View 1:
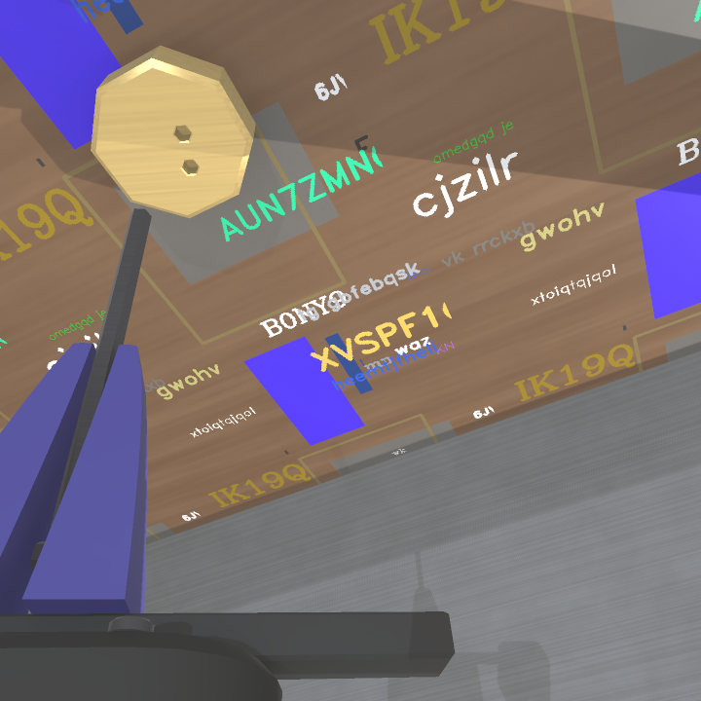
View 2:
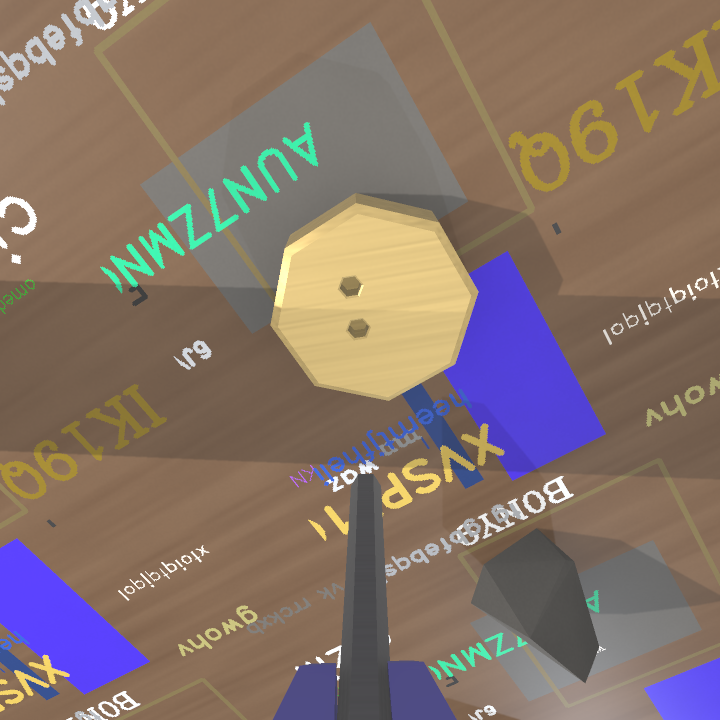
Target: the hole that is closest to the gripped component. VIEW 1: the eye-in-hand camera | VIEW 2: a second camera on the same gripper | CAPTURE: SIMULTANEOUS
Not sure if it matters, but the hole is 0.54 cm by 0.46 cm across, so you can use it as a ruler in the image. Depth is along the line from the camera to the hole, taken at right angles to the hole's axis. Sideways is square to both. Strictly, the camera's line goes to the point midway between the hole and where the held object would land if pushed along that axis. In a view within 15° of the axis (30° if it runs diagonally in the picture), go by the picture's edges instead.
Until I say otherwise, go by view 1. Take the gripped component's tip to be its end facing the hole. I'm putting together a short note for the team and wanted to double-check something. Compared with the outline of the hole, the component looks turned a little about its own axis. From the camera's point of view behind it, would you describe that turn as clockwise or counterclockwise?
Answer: Clockwise

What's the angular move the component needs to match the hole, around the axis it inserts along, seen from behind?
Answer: 8 degrees counterclockwise

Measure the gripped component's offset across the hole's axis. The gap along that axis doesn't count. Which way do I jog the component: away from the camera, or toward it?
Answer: away

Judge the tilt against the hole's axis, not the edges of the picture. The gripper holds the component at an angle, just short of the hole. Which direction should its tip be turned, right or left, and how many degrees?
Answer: Right, 5 degrees

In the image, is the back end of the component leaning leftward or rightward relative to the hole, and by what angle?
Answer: Rightward, 5°

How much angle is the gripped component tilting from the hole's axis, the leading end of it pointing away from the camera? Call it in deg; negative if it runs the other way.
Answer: -9
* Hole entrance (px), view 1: (182, 134)
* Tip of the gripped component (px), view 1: (141, 215)
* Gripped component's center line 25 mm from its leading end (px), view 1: (122, 291)
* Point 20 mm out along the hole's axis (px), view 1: (172, 159)
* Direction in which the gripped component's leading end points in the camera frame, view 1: [-0.06, -0.78, 0.63]
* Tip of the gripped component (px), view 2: (365, 485)
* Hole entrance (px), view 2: (358, 329)
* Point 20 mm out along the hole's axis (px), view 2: (359, 362)
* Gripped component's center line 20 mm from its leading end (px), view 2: (365, 551)
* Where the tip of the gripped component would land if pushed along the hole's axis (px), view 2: (361, 341)
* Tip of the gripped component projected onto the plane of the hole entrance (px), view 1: (179, 123)
